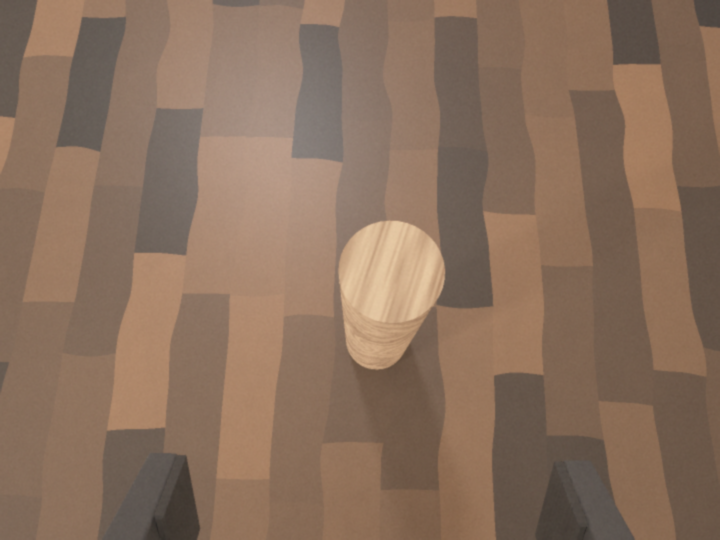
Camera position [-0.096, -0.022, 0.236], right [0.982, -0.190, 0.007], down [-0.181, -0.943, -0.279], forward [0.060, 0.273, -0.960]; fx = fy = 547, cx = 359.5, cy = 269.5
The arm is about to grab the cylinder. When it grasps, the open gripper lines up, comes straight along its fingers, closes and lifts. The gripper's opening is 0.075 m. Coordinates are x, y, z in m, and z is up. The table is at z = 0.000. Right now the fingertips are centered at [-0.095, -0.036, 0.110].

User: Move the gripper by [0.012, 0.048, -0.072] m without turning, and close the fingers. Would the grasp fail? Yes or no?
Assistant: No

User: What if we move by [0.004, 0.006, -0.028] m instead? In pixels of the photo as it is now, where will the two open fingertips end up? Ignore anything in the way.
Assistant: [236, 452] and [517, 457]

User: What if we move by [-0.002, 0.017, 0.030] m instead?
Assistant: [120, 408] and [561, 416]

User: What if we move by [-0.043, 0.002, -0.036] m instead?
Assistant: [72, 501] and [345, 506]
